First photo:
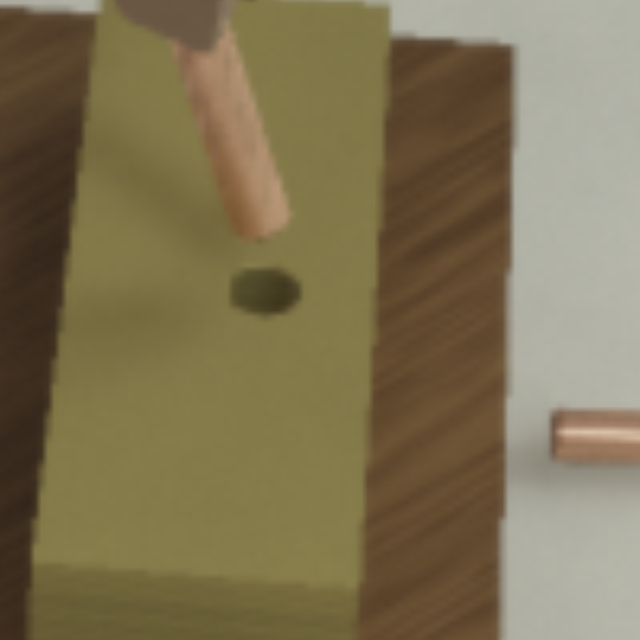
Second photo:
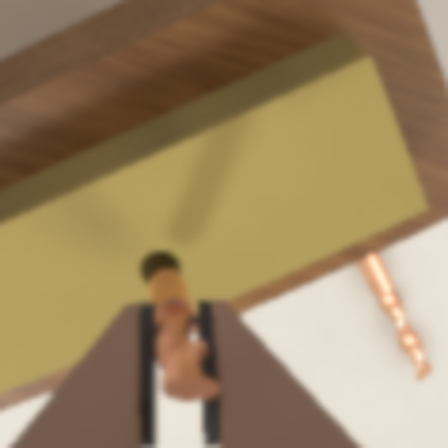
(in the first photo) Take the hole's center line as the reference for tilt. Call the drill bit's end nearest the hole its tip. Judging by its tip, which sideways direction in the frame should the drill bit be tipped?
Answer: Left

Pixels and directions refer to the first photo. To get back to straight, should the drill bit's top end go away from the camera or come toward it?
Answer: Toward

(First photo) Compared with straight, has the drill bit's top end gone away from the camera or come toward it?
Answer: Away

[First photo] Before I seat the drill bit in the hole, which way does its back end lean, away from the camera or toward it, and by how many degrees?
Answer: Away from the camera, by 7.8 degrees.

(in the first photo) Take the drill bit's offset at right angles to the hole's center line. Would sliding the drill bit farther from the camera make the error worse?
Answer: Yes

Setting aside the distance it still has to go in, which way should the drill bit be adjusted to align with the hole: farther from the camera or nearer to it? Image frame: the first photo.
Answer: Nearer
